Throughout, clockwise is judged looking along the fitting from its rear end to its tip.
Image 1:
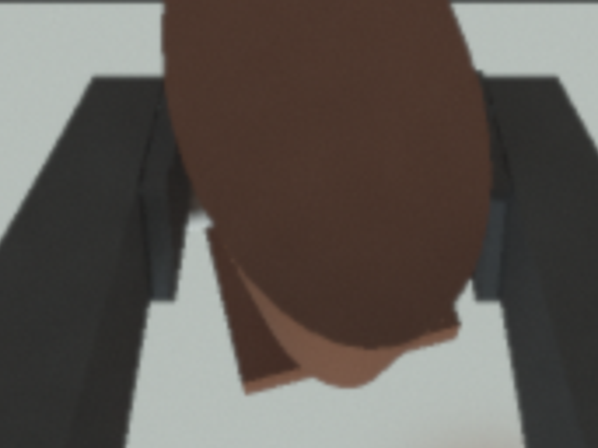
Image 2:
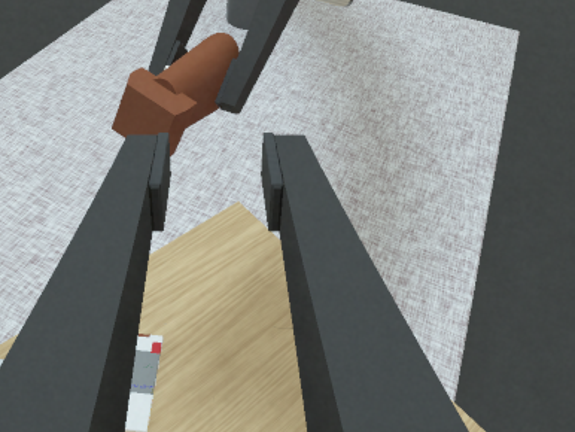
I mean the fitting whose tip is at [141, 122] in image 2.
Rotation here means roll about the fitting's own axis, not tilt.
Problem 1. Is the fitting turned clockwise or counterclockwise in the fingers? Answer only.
counterclockwise
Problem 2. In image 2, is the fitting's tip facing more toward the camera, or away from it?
toward
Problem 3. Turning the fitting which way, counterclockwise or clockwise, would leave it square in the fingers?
clockwise
